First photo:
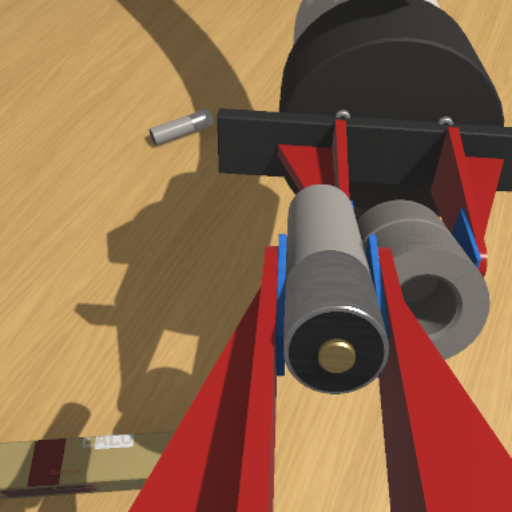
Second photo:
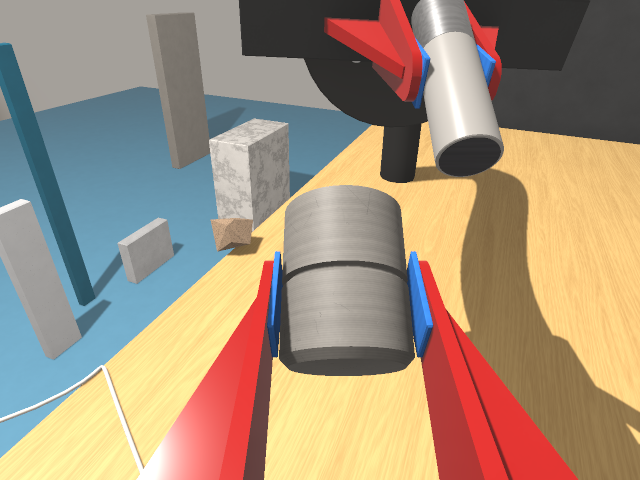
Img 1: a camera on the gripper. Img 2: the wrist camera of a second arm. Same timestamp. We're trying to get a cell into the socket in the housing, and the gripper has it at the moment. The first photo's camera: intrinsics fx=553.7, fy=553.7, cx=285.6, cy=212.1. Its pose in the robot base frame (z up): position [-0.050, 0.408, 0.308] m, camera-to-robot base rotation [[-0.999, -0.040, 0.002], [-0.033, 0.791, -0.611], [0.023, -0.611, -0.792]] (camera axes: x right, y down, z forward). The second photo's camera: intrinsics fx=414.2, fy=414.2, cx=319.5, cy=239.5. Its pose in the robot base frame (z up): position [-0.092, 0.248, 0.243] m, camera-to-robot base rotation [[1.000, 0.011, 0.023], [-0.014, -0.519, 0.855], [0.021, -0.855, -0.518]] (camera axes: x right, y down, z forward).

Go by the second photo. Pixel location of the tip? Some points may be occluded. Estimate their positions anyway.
(469, 158)

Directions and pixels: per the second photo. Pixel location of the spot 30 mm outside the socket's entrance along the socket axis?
(340, 127)

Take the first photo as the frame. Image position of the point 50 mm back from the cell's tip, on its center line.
(336, 353)

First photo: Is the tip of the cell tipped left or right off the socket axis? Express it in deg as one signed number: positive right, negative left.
1

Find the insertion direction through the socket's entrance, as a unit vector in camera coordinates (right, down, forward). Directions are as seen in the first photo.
[0.02, -0.32, 0.95]

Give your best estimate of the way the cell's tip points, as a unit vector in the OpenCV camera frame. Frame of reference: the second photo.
[0.00, 0.88, -0.47]

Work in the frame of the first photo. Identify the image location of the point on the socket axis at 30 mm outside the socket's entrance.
(460, 388)

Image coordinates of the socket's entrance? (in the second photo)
(342, 216)

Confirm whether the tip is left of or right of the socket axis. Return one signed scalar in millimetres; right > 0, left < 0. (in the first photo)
-15.5

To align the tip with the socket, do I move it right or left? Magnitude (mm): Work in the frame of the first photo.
right, 15.5 mm

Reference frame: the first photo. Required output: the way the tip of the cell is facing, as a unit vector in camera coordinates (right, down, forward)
[0.02, -0.37, 0.93]

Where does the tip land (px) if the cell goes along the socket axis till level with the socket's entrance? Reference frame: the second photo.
(470, 166)

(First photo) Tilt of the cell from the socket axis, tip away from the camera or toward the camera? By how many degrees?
toward, 3°

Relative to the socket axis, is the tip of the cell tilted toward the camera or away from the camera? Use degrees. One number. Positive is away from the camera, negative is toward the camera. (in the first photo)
-3

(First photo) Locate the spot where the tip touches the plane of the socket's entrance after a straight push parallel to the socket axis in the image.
(320, 211)

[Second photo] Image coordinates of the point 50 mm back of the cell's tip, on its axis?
(437, 14)

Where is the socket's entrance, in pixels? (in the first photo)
(424, 308)

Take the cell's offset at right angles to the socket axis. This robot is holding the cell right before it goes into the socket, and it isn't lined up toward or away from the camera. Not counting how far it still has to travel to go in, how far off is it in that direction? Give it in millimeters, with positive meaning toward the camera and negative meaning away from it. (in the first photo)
+31.0 mm

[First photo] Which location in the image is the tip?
(320, 214)

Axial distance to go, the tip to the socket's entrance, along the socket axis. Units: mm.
2.2 mm
